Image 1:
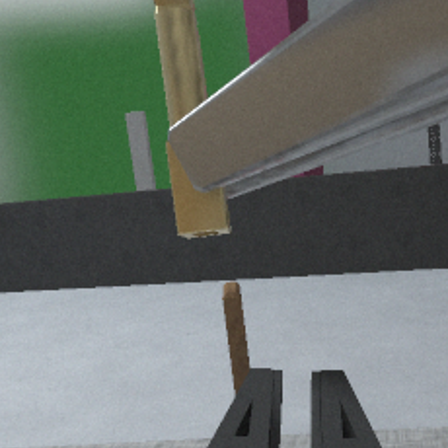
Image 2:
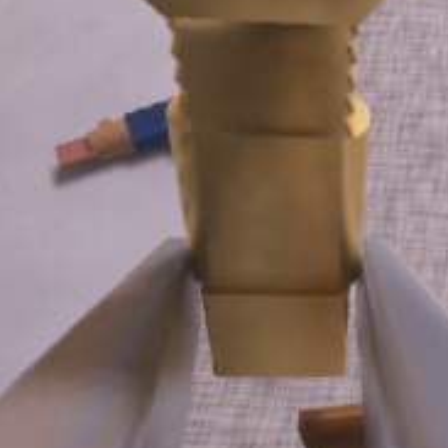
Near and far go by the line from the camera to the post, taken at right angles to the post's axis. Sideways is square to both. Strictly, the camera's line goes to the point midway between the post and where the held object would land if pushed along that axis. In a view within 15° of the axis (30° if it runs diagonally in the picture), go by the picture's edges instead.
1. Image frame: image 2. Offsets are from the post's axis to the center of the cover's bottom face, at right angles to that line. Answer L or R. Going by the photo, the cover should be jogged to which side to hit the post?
R

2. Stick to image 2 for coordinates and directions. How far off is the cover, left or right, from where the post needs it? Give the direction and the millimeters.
5.0 mm left

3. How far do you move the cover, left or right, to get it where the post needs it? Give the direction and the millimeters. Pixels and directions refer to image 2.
5.0 mm right

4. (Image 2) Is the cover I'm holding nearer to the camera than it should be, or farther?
It's farther than it should be.

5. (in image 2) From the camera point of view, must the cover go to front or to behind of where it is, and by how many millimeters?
To front, 5.4 mm

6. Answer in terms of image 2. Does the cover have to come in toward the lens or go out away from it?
in

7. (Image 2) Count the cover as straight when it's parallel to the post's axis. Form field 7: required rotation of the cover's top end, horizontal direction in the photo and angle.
Left, 10.8°

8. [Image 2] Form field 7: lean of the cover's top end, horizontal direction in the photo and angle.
Right, 10.8°
